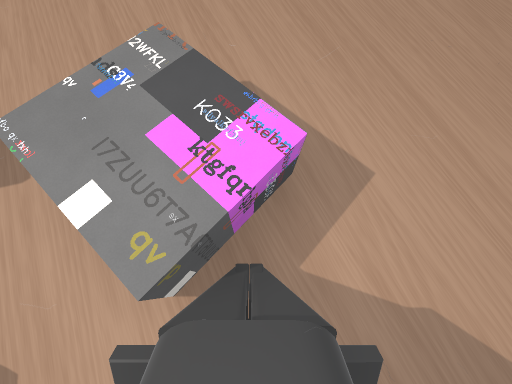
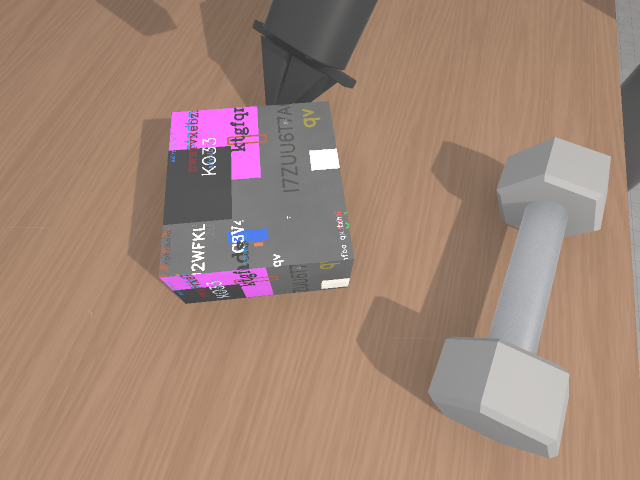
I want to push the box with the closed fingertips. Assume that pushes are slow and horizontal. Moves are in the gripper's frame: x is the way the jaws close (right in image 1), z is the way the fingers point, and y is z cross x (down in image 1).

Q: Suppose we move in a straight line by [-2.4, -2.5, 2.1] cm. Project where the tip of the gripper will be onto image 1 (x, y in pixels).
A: [207, 214]

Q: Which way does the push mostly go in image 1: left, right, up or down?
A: up

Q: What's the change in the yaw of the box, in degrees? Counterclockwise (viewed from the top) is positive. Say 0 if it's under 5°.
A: 0
